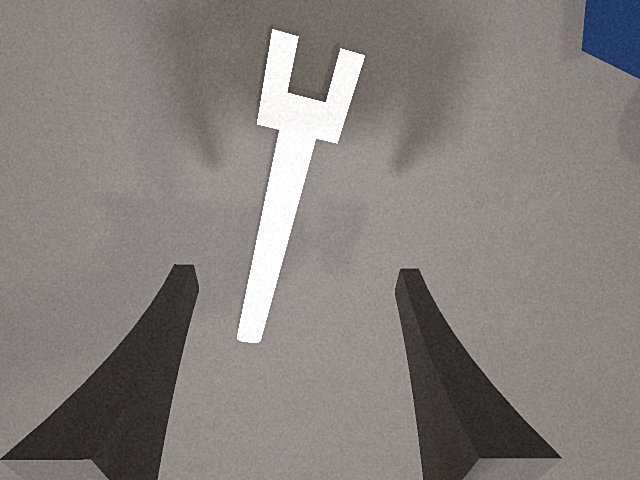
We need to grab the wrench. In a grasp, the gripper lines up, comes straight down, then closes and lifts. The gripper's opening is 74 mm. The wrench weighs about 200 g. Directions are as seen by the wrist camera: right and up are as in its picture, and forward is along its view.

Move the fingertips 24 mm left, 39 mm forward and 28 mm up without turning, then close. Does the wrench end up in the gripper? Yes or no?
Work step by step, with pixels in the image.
Open fingertips: (172, 208) and (330, 212)
Their height above the table: 4 mm
Way in: clear.
The fingers overlap it by 5 mm from their tips.
Width at the pads: 15 mm
Once gripped, the pads press on it head-on.
Weight: about 200 g
Center of mass: (276, 218), 4 mm horizontally from the middle of where it's gripped
The pads can hold that.
Answer: Yes

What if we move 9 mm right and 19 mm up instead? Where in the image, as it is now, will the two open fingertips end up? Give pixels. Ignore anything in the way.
(220, 225) and (421, 229)

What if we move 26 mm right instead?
(268, 277) and (467, 280)
